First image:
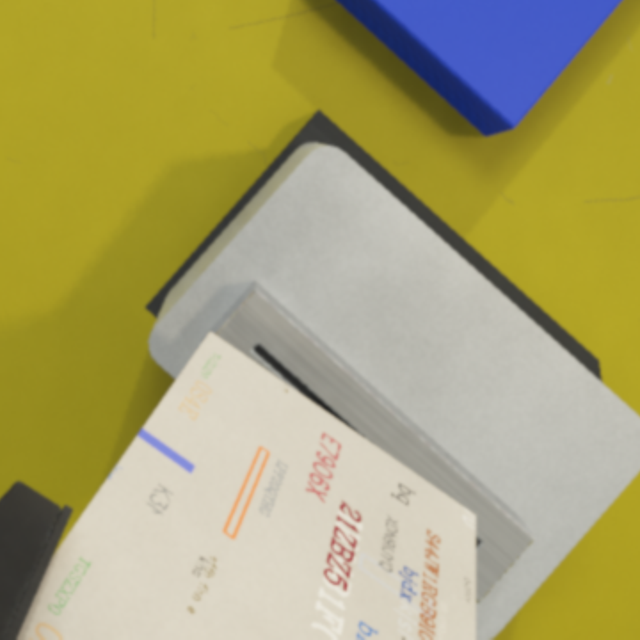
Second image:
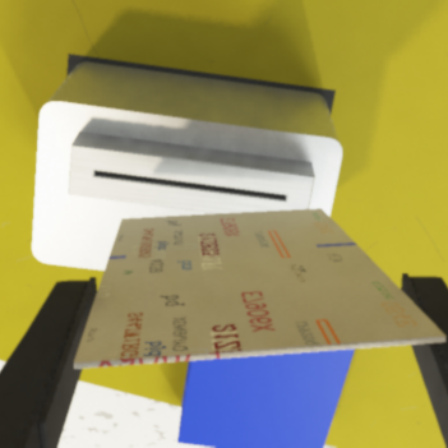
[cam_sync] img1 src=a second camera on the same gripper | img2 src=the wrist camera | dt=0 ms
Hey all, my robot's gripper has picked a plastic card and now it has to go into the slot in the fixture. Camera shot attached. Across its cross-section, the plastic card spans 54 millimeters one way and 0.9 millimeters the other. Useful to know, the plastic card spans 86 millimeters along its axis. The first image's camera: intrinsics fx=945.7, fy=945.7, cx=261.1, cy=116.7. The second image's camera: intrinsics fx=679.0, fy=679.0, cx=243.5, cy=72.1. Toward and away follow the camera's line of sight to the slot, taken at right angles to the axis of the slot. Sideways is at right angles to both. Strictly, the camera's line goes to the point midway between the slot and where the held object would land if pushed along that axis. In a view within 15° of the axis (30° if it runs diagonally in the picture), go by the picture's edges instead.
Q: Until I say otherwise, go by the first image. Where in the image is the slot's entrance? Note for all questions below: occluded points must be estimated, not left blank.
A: x=367, y=447
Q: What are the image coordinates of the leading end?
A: x=339, y=423
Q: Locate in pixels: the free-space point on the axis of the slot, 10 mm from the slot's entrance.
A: x=375, y=466
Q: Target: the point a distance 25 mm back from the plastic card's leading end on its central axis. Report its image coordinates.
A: x=315, y=505
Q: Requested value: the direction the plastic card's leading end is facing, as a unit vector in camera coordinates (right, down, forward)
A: [0.22, -0.17, 0.96]
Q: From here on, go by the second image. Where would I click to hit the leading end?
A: x=223, y=214
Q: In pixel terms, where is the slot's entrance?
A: x=190, y=186
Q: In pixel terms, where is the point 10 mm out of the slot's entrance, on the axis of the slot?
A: x=187, y=203
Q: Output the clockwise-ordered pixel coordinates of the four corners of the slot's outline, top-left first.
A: x=96, y=171, x=284, y=195, x=283, y=200, x=96, y=176
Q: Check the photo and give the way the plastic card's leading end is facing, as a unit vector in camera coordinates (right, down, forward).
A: [-0.10, -0.02, 0.99]
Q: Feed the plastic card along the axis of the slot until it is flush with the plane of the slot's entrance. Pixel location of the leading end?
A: x=224, y=195
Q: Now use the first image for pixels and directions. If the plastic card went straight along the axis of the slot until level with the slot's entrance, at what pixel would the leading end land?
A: x=333, y=404
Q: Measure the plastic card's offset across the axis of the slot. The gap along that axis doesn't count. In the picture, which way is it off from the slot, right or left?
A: left
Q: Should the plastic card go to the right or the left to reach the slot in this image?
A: The right
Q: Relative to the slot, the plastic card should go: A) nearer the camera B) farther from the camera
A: B
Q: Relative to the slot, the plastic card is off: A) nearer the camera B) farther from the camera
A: A
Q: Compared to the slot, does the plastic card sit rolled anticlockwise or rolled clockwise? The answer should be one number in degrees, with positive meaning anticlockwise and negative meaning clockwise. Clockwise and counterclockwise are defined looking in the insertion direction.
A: 9.0
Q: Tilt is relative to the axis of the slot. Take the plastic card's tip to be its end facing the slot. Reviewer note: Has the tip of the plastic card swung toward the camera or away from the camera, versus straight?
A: The tip has swung 5.1° toward the camera.
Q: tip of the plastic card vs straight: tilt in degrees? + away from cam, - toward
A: -5.1°
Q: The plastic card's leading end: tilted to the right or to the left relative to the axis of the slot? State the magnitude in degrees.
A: right, 16.6°
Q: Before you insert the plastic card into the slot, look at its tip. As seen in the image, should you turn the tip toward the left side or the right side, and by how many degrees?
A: The left side, 16.6 degrees
